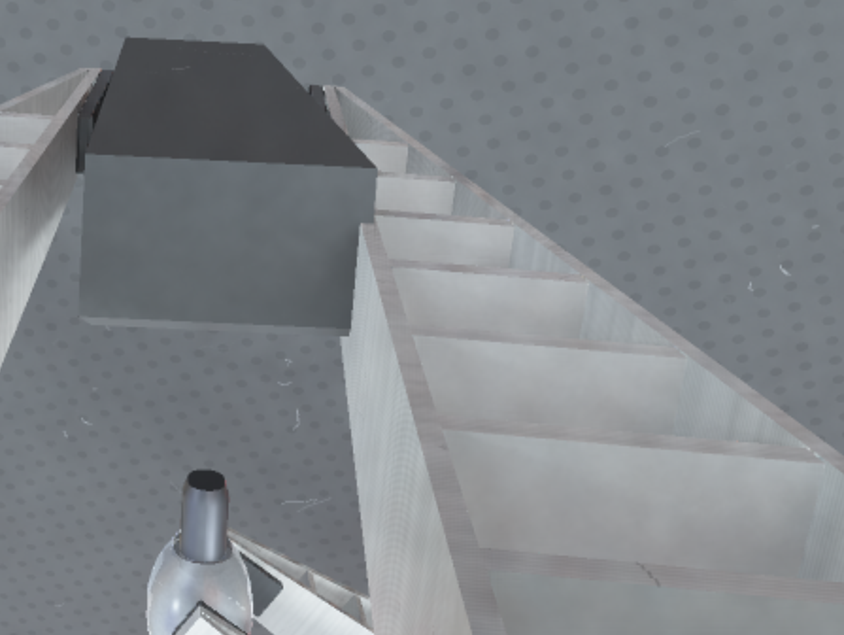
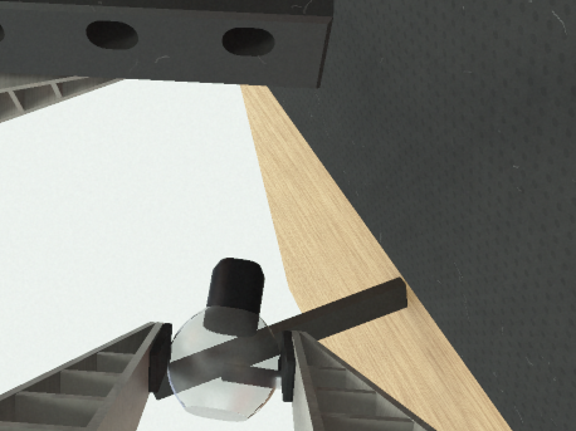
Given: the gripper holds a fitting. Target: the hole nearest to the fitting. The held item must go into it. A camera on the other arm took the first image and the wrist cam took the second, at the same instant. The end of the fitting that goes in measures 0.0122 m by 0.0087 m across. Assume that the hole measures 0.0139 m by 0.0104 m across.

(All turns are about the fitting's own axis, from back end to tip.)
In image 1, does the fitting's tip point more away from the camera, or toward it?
toward
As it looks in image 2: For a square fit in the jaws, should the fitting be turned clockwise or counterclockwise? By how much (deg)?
0°
